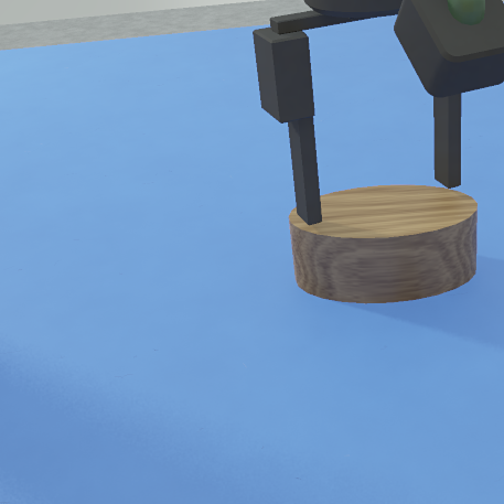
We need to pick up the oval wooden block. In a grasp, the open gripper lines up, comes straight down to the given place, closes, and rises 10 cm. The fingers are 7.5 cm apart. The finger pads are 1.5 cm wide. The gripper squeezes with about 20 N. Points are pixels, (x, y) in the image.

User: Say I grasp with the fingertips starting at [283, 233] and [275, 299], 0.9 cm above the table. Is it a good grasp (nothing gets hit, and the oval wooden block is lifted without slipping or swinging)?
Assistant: No
